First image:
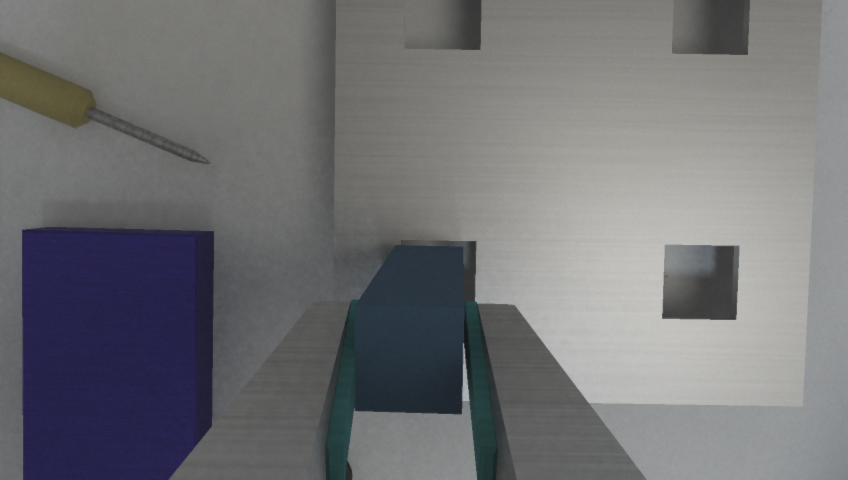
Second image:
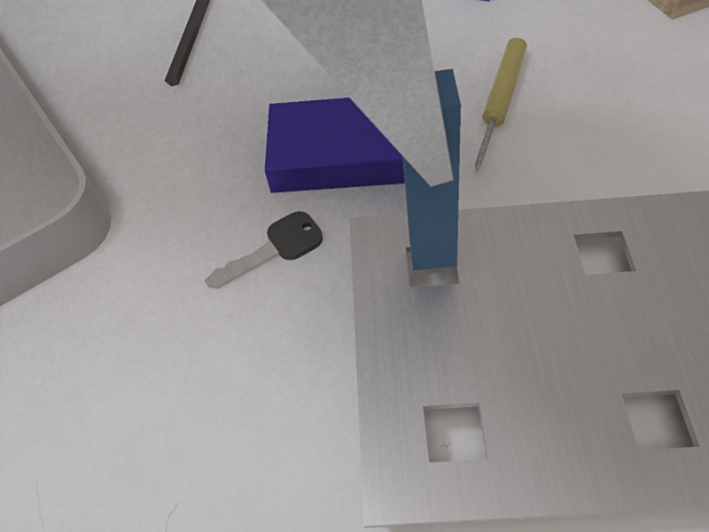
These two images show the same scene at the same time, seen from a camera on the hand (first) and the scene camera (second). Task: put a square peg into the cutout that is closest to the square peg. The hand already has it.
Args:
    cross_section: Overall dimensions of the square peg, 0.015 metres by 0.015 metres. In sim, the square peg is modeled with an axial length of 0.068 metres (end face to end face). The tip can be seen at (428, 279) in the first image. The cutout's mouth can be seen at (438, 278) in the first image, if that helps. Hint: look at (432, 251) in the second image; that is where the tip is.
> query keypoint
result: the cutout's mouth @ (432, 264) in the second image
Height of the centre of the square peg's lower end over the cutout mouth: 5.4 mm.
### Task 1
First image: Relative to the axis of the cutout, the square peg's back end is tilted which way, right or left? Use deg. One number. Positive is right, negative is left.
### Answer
-3
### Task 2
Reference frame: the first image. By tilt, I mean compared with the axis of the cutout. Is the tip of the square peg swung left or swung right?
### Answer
It's swung right.
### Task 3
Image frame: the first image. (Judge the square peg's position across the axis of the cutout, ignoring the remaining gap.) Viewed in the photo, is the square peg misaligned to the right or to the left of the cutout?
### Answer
Left
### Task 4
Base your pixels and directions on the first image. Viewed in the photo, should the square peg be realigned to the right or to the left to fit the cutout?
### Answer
Right
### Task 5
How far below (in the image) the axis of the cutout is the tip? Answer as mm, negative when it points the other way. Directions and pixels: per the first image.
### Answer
-0.3
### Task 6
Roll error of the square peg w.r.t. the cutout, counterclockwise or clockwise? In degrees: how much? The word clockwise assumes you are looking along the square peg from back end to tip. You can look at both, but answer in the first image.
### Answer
0°
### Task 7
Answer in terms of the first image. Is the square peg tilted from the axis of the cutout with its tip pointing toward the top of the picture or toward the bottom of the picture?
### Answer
Up
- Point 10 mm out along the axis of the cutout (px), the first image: (439, 283)
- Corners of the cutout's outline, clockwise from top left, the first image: (401, 239), (476, 241), (474, 315), (400, 314)
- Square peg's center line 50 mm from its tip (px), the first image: (416, 330)
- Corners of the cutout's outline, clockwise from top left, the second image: (405, 247), (453, 243), (459, 283), (410, 287)
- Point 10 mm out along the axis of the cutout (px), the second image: (433, 248)
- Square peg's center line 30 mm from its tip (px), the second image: (430, 191)
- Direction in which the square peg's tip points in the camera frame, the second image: [0.13, 0.58, 0.80]
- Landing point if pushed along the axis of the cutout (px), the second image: (432, 259)
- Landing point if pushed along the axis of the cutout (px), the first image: (428, 276)
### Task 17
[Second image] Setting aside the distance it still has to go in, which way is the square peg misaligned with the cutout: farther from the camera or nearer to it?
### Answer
Farther
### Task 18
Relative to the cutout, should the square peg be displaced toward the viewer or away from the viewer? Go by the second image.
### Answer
Toward the viewer
